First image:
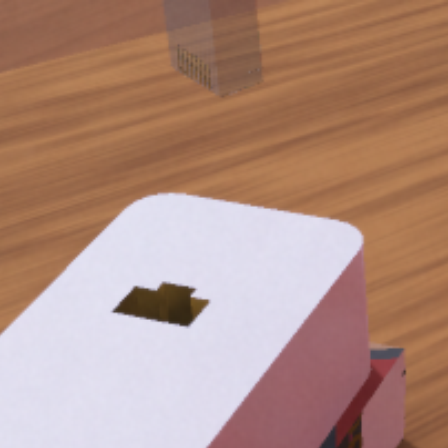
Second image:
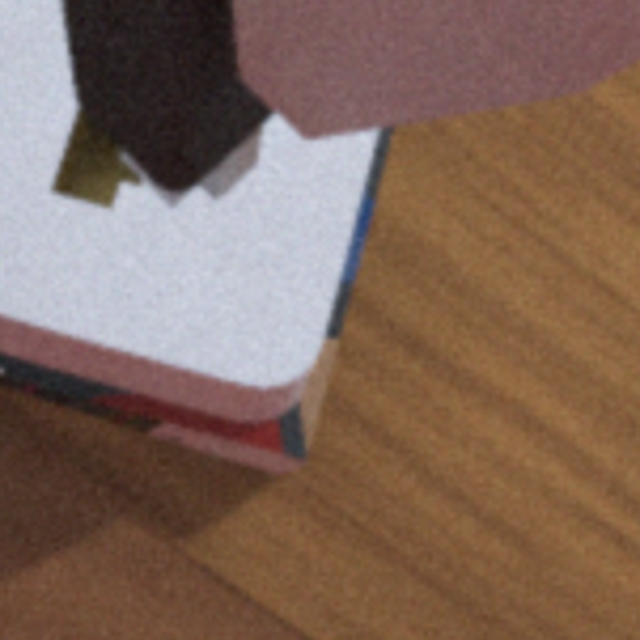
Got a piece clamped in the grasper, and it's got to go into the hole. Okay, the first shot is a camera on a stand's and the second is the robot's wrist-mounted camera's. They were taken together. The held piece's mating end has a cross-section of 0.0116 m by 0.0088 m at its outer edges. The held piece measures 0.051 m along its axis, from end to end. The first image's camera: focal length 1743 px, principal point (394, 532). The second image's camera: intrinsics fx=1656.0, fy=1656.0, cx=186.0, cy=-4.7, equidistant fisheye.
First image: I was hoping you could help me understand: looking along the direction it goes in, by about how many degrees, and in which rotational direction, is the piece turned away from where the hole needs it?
30° clockwise

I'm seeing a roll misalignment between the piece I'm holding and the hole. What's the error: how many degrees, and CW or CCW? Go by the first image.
30° CW

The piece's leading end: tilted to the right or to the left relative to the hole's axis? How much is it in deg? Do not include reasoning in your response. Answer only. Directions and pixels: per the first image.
0°

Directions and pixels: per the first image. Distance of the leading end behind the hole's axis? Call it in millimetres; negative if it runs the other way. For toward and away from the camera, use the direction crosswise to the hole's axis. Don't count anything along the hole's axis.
7

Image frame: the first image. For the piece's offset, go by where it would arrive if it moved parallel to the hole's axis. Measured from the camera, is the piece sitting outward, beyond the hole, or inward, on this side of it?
Outward
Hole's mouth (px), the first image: (161, 306)
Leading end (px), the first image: (217, 75)
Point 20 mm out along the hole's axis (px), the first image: (141, 176)
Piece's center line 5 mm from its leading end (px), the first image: (212, 39)
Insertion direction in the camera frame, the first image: [0.04, 0.76, 0.65]
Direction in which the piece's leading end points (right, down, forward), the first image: [0.04, 0.76, 0.65]
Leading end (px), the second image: (193, 141)
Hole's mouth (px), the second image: (97, 150)
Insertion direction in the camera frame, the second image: [-0.01, 0.41, 0.91]
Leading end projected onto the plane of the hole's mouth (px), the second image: (190, 232)
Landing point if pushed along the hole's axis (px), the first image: (239, 268)
